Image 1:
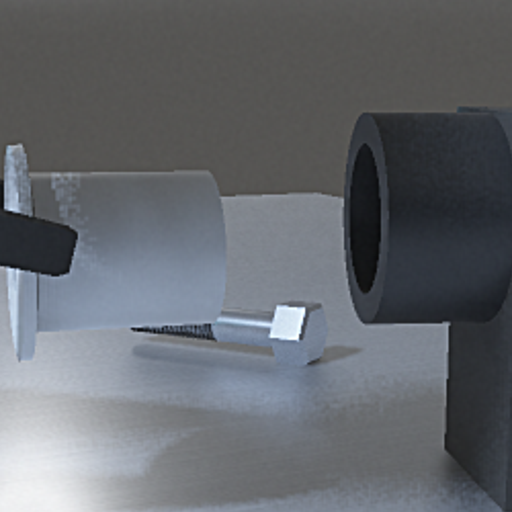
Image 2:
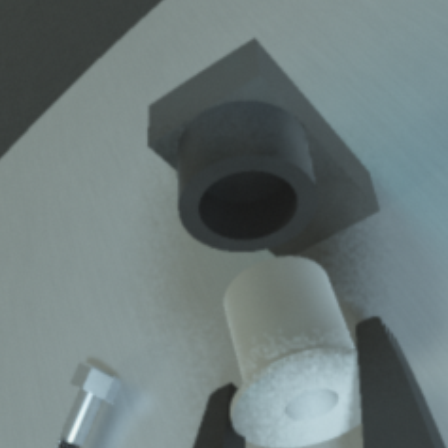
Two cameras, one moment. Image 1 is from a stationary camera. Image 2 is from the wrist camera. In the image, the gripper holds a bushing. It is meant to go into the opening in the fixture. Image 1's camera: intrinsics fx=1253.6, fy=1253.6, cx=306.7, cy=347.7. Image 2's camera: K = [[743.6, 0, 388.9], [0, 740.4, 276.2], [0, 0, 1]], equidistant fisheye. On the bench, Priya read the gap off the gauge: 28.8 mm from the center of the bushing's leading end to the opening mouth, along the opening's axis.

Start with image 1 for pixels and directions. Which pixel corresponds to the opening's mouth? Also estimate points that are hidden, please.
[364, 219]
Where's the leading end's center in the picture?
[208, 247]
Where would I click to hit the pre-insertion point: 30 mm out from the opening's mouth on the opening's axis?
[200, 220]
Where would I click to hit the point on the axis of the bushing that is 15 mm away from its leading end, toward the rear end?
[124, 250]
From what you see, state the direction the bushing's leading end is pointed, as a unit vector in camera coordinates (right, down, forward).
[0.95, -0.05, 0.30]
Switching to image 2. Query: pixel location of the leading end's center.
[276, 294]
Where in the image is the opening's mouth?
[248, 207]
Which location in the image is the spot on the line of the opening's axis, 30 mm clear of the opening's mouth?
[258, 294]
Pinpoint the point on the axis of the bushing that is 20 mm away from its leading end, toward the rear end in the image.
[296, 356]
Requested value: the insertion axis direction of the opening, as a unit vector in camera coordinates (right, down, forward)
[-0.21, -0.78, 0.59]
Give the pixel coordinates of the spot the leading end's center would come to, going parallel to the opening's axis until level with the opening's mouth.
[265, 211]
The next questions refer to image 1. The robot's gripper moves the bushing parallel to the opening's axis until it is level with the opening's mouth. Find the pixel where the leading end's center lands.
[366, 245]
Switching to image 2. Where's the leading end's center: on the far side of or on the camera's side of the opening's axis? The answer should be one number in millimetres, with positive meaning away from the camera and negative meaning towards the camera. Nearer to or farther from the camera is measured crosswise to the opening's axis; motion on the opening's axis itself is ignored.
2.7
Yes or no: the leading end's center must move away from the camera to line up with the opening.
No
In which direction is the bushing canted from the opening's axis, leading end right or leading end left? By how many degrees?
6.8° left
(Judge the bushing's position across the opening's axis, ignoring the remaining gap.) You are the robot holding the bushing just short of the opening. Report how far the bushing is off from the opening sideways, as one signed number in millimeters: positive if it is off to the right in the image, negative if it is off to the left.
+4.4 mm
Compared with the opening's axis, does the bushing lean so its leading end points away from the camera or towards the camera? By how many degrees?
4.0° away
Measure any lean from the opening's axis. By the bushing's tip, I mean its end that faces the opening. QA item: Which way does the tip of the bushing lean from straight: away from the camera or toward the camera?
The tip leans 4.0° away from the camera.
